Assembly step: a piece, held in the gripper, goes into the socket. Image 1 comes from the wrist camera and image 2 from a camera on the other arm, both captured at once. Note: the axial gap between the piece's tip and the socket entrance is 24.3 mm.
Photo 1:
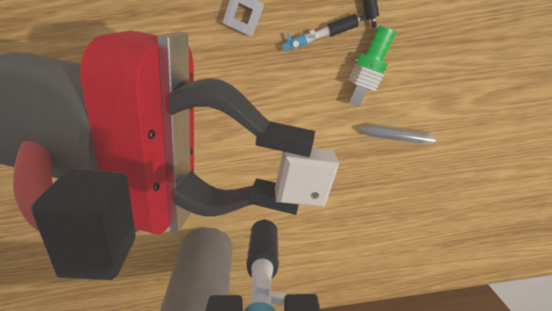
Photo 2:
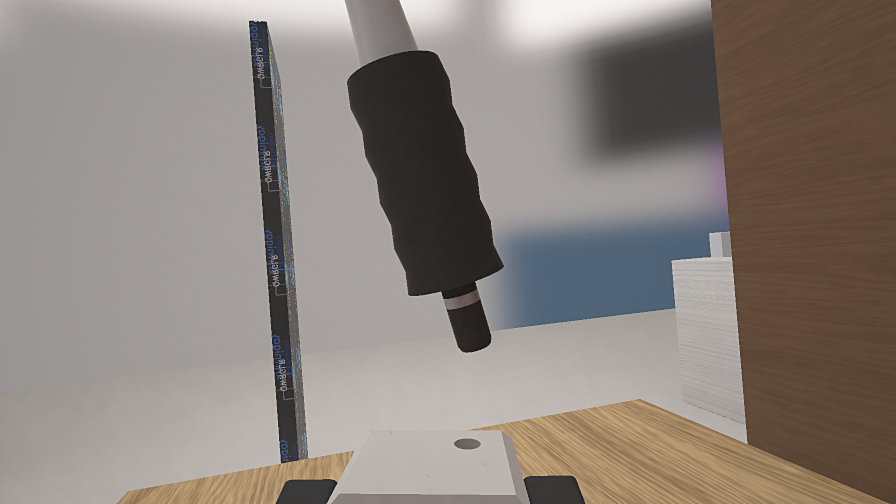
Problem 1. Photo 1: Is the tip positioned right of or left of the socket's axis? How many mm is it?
left, 28 mm
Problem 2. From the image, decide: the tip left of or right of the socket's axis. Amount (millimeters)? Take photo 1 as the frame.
left, 28 mm
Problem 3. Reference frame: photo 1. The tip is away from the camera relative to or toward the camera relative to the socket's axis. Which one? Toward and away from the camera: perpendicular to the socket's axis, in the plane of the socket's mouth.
toward
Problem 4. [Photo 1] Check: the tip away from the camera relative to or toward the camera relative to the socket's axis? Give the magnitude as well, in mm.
toward, 8 mm
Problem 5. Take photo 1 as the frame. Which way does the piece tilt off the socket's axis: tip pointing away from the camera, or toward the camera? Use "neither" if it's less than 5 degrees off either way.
away
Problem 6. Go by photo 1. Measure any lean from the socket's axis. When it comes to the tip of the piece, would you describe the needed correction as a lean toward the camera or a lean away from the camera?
Toward
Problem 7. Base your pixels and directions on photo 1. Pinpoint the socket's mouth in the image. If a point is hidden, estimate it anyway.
x=314, y=195
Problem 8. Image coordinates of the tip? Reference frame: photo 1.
x=264, y=222
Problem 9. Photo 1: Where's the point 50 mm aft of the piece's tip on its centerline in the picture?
x=260, y=298
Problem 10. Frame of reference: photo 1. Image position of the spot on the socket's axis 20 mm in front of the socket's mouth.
x=321, y=220
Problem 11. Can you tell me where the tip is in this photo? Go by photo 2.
x=476, y=346
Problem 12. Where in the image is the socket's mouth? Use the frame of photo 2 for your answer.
x=467, y=443
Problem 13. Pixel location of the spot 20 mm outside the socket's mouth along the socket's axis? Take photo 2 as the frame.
x=466, y=337
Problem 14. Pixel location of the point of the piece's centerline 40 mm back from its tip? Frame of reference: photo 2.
x=380, y=30
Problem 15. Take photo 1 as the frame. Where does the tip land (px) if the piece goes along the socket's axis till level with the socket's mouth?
x=263, y=191
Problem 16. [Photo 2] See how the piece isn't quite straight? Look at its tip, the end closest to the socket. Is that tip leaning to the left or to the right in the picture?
Right
